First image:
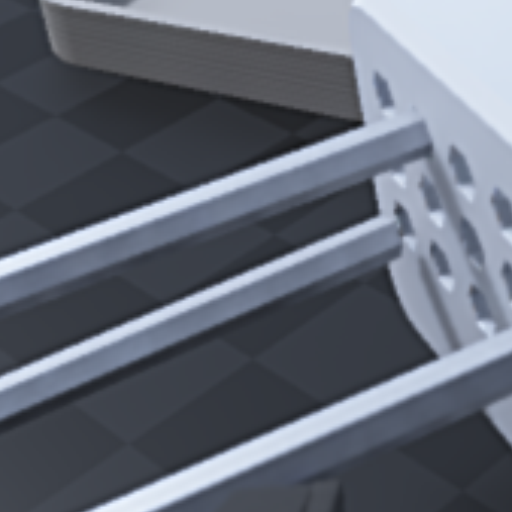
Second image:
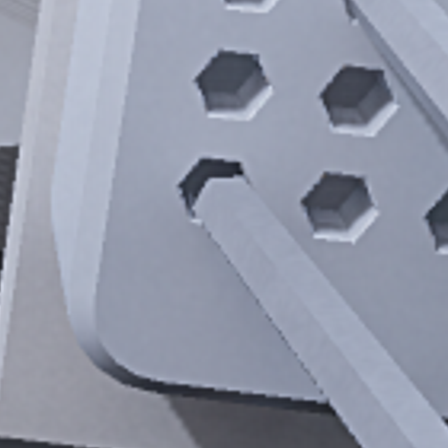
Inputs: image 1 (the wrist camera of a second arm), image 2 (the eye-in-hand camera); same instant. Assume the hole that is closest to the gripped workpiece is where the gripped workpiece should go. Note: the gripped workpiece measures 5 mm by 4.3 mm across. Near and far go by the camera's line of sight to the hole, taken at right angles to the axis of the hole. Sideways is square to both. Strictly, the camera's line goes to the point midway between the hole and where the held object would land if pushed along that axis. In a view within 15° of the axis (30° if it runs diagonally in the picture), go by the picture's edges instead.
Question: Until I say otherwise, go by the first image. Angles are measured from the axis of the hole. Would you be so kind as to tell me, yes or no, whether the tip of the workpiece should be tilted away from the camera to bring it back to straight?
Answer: No

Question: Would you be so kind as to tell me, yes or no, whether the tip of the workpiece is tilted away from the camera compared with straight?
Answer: Yes

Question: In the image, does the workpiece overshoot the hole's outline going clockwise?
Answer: No.

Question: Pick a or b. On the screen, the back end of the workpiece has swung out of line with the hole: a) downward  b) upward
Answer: a

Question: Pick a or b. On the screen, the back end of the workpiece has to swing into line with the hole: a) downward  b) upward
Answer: b
